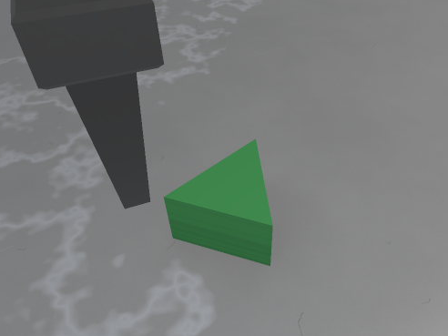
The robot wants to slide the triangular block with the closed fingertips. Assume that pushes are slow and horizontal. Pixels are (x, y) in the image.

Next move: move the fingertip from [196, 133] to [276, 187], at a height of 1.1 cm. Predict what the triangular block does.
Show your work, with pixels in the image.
In the image, it goes mostly right.
The center of mass is at [232, 205].
The push's line passes above the center of mass.
Pushing right, above the center of mass, turns it clockwise.
Answer: It slides, and turns clockwise by about 55° (seen from above).
